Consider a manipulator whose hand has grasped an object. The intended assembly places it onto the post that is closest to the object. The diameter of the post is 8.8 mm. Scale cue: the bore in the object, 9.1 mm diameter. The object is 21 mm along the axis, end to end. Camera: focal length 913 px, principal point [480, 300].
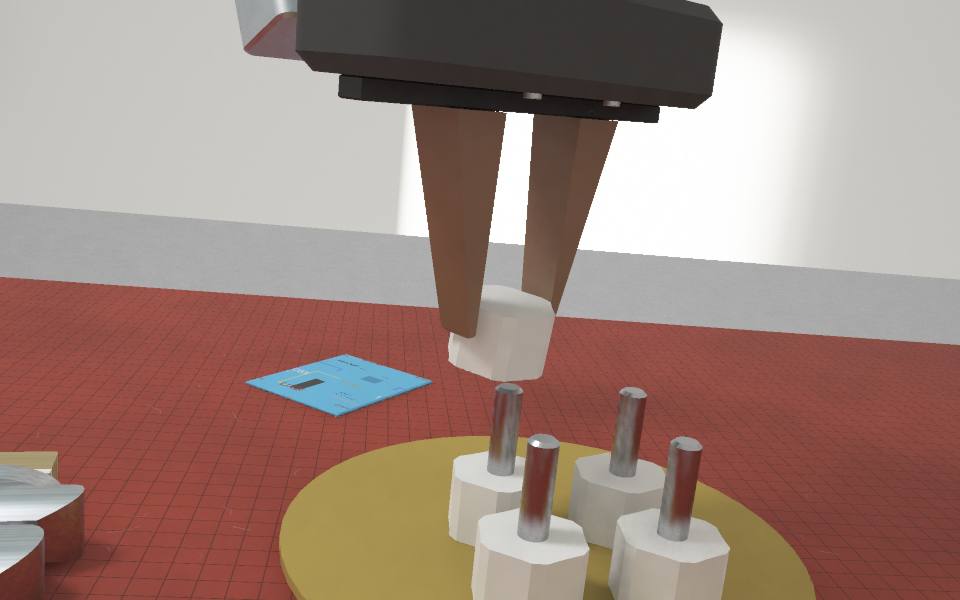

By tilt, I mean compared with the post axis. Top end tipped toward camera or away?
toward
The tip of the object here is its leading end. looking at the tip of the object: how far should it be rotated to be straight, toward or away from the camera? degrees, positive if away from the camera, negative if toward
-4.2°
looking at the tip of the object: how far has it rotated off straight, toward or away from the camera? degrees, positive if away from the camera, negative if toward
+4.2°
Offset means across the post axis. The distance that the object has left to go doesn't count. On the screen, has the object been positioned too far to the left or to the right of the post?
It has been positioned too far to the left.
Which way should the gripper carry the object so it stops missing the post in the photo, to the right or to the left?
It should carry it to the right.
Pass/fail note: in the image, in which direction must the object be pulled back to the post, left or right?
Right
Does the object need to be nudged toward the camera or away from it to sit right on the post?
Toward it
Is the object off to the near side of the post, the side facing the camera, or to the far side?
far
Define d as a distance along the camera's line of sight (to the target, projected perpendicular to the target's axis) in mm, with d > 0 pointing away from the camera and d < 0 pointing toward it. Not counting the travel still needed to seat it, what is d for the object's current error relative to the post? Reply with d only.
5.5
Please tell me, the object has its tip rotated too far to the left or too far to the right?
Too far to the left.
